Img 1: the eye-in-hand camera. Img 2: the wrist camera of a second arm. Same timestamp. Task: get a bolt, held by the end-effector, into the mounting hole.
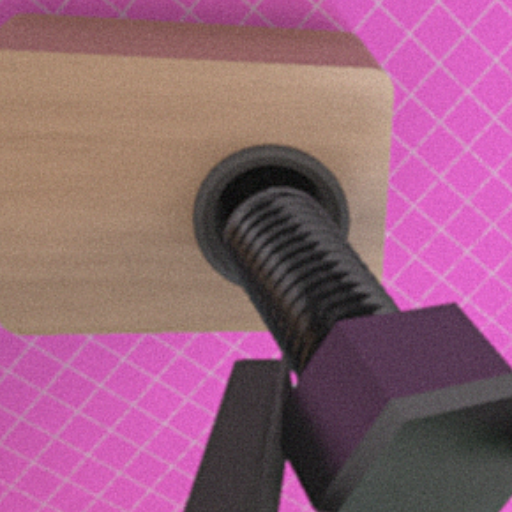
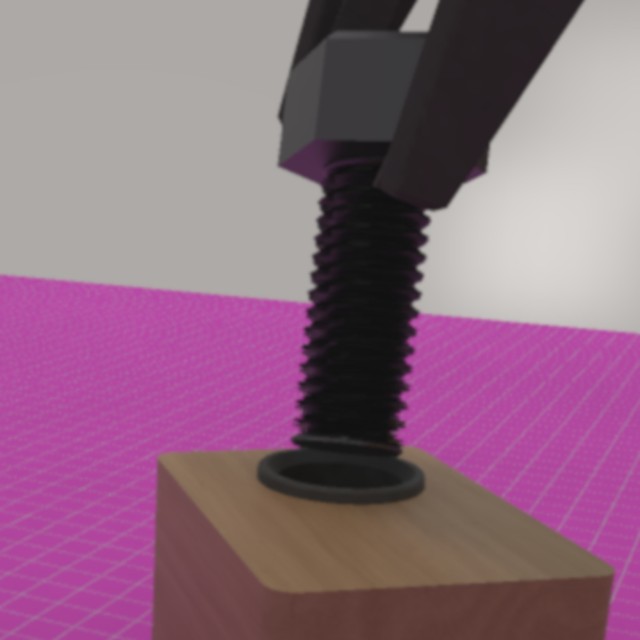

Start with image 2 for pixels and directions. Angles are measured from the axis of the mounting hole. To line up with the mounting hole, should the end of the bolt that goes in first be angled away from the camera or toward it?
away

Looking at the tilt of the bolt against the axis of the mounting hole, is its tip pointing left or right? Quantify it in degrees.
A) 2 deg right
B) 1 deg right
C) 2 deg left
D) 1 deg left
C

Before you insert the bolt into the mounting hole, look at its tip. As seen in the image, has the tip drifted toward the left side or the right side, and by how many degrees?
The left side, 2 degrees
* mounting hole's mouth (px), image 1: [273, 224]
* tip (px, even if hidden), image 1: [274, 233]
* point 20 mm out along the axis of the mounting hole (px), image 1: [279, 266]
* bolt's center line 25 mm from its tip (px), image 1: [325, 308]
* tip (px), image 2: [345, 450]
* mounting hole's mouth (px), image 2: [340, 467]
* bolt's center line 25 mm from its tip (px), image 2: [362, 307]
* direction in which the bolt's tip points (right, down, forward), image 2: [-0.12, 0.99, -0.02]
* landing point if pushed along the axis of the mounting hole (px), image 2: [344, 467]
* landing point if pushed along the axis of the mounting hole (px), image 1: [273, 227]

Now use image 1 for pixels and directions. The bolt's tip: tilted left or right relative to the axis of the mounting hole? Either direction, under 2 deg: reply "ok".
left

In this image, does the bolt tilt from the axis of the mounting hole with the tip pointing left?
yes
